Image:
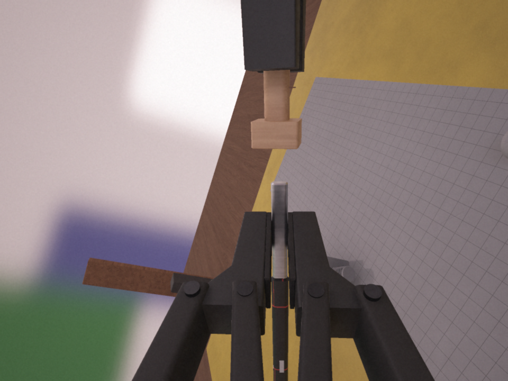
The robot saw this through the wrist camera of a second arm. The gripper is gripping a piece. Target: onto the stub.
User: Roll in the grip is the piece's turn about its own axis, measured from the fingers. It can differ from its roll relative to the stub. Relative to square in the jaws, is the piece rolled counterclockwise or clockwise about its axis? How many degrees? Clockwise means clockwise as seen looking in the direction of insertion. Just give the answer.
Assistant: 0 deg
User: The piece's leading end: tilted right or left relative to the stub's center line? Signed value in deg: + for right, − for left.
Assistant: 0
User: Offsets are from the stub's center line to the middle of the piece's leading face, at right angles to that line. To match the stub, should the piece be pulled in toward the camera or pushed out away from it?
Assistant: Pulled in
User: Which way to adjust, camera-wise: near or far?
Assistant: Near.
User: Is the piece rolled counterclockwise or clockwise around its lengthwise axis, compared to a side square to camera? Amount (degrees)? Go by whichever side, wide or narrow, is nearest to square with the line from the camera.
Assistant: Clockwise, 10 deg
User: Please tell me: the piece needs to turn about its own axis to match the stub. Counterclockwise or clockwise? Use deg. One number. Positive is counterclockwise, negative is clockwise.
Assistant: 9
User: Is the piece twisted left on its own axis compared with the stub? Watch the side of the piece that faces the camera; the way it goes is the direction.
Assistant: Yes
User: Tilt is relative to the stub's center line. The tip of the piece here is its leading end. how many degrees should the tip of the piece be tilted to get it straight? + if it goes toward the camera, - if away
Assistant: -5°
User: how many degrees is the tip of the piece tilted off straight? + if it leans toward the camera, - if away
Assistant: +5°
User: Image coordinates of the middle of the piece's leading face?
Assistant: (277, 145)
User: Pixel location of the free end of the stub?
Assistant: (279, 182)
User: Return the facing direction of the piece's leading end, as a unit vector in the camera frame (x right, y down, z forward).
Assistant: [0.03, 0.95, 0.31]
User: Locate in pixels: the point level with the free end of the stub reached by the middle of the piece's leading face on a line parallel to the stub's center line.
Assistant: (277, 176)
